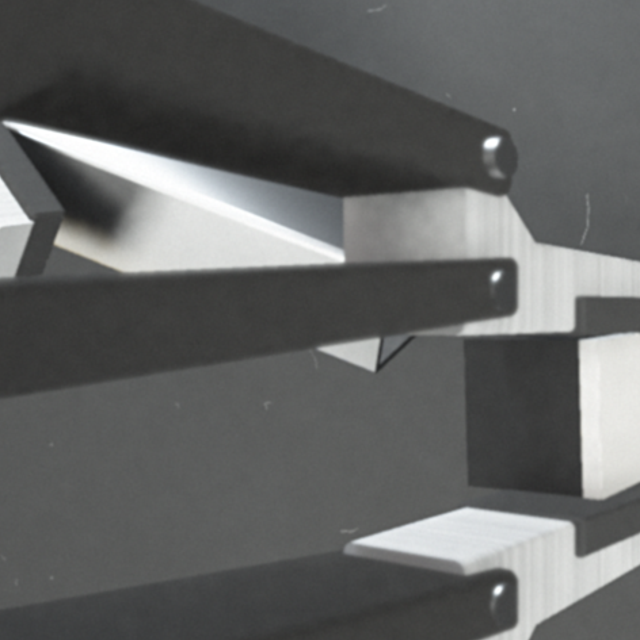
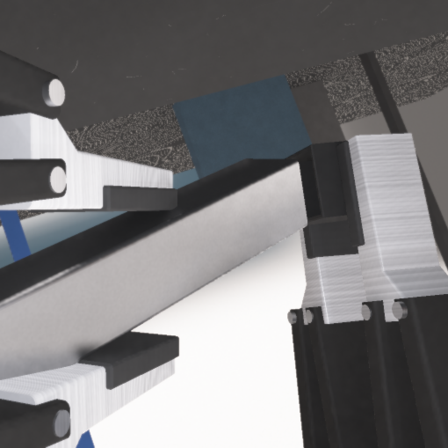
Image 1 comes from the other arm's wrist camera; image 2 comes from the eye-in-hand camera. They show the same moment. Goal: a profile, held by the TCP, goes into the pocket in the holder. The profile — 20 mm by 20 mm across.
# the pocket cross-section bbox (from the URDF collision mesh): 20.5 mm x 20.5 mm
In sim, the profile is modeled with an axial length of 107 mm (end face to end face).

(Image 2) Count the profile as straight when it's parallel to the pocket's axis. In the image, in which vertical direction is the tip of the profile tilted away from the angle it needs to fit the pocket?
Up

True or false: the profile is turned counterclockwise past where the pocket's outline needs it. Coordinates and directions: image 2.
False

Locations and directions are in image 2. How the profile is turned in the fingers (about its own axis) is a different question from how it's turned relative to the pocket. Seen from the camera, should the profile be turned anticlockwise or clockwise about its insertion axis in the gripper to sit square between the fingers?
Anticlockwise

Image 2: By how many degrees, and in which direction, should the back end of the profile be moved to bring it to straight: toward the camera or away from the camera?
24.5°, away from the camera

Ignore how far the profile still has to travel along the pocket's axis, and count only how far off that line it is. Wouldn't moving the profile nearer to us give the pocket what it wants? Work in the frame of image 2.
No

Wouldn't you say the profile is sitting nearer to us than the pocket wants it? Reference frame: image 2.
Yes
